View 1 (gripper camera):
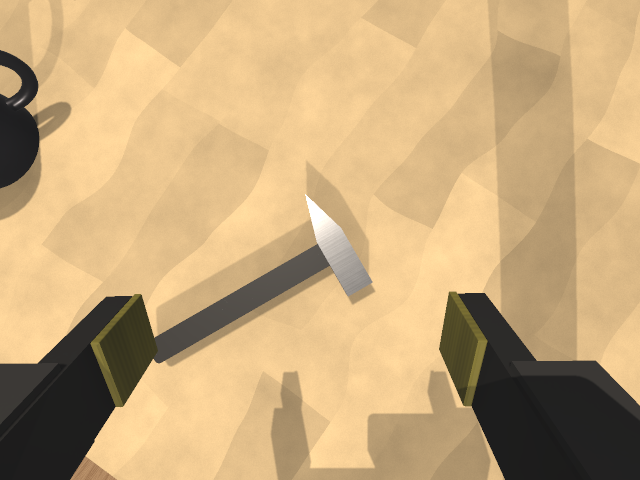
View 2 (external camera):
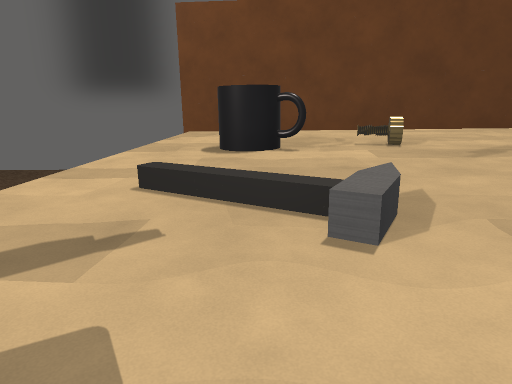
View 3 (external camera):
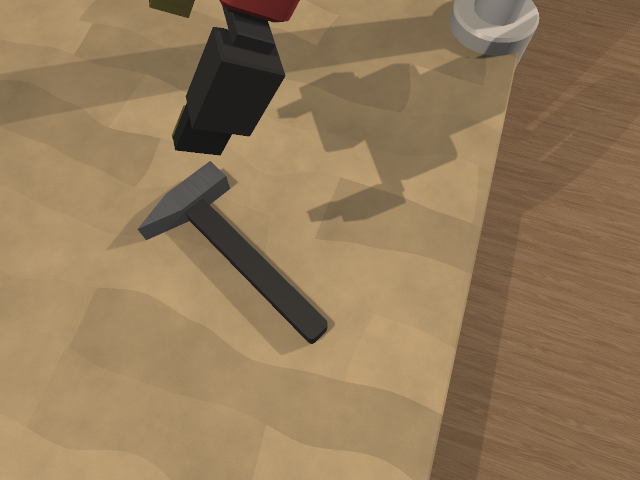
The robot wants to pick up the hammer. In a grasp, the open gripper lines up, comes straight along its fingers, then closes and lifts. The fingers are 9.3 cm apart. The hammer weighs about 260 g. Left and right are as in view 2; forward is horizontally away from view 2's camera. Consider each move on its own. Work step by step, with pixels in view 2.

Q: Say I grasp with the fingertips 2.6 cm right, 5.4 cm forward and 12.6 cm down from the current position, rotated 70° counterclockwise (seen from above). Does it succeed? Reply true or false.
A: Open fingertips: (258, 134) and (398, 130)
Their height above the table: 3.9 cm
Way in: clear.
Between the pads: nothing. They close 2.0 cm short of it.
Answer: false

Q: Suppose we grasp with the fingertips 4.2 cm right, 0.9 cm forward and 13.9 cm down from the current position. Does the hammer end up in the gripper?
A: Open fingertips: (319, 153) and (472, 179)
Their height above the table: 2.6 cm
Way in: clear.
The fingers overlap it by 0.1 cm from their tips.
They meet a corner or a slope.
That's too steep for friction to hold.
Answer: No.

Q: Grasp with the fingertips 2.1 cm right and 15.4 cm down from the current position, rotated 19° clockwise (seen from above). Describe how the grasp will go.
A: Open fingertips: (309, 179) and (396, 230)
Their height above the table: 1.1 cm
Way in: clear.
The fingers overlap it by 1.6 cm from their tips.
Width at the pads: 7.1 cm
Once gripped, the pads press on it about 15° from head-on.
Weight: about 260 g
Center of mass: (353, 196)
The pads can hold that.
Answer: It's held firmly, and lifts cleanly.

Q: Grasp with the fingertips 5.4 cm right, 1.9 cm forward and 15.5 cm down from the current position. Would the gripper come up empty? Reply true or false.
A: Open fingertips: (334, 175) and (482, 209)
Their height above the table: 1.0 cm
Way in: clear.
The fingers overlap it by 1.9 cm from their tips.
Width at the pads: 3.0 cm
Once gripped, the pads press on it about 10° from head-on.
Weight: about 260 g
Center of mass: (353, 196)
The pads can hold that.
Answer: false

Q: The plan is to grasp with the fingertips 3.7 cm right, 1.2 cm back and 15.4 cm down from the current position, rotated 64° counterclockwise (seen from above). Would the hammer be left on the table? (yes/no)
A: Open fingertips: (284, 206) and (478, 199)
Their height above the table: 1.1 cm
Way in: clear.
The fingers overlap it by 1.8 cm from their tips.
Width at the pads: 3.5 cm
Once gripped, the pads press on it head-on.
Weight: about 260 g
Center of mass: (353, 196)
The pads can hold that.
Answer: no
